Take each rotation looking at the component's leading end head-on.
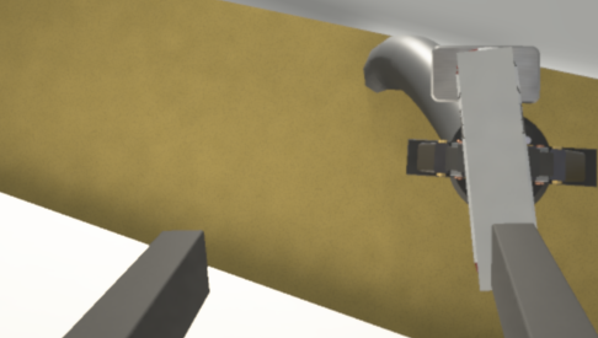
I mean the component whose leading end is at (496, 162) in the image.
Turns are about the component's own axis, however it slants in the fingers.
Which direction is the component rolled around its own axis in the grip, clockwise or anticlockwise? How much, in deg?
8 deg anticlockwise
